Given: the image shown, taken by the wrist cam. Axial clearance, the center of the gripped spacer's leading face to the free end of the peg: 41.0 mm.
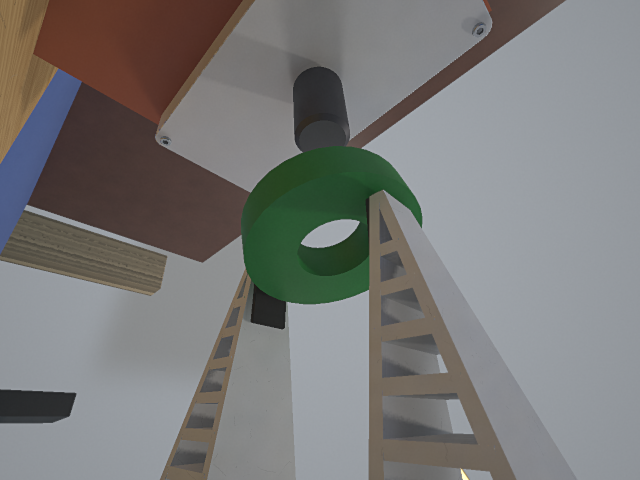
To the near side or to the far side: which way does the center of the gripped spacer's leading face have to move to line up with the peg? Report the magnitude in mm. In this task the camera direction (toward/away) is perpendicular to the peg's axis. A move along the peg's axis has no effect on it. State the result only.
near side, 1.6 mm
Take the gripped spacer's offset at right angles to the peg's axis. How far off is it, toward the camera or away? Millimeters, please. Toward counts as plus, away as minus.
-1.6 mm
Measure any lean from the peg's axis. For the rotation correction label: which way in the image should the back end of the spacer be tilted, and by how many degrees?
Left, 11°
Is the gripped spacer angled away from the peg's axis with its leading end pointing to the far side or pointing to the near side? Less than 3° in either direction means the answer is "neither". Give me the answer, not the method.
far side
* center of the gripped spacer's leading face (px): (326, 221)
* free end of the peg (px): (322, 140)
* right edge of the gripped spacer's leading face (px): (404, 203)
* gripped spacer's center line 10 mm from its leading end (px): (333, 241)
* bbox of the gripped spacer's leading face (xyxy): [240, 145, 404, 275]
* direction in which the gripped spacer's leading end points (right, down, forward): [-0.23, -0.69, 0.69]
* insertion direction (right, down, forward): [-0.06, -0.84, 0.54]
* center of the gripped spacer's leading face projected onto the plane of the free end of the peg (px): (319, 143)
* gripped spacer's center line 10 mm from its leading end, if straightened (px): (328, 245)
